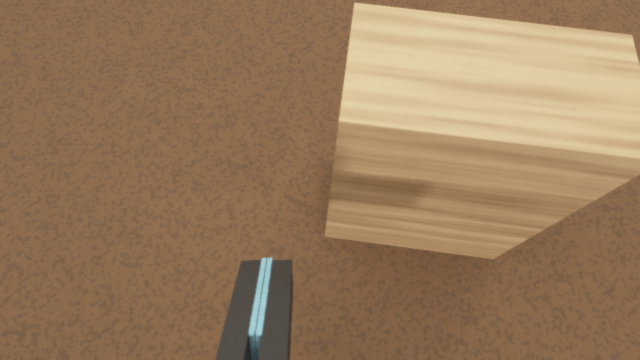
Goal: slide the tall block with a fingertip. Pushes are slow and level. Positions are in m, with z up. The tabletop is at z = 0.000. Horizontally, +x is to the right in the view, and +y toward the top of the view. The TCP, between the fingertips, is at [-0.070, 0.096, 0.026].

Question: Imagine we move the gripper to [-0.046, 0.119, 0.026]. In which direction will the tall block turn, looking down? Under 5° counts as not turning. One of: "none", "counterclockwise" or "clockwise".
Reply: clockwise
